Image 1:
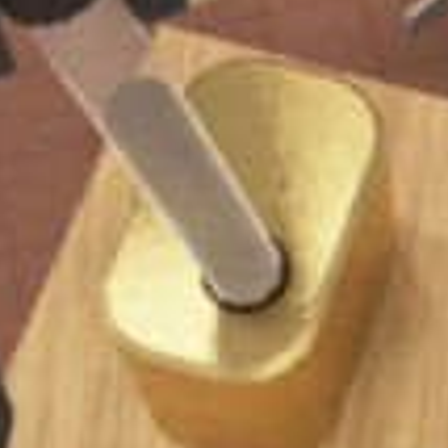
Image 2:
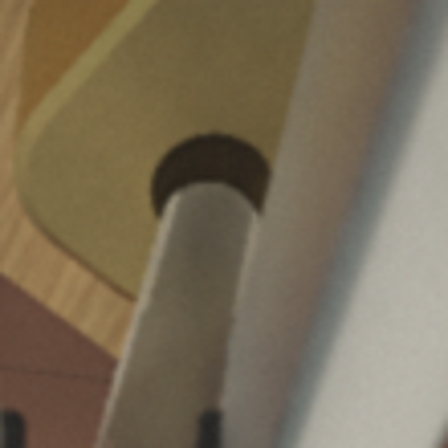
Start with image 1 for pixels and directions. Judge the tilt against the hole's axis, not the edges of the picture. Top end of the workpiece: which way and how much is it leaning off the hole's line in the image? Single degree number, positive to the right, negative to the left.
-8°

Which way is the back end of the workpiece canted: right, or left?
It's canted left.

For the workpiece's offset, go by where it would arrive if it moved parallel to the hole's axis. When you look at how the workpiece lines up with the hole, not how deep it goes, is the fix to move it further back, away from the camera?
Yes

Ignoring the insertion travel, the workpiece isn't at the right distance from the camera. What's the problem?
It's too close to the camera.
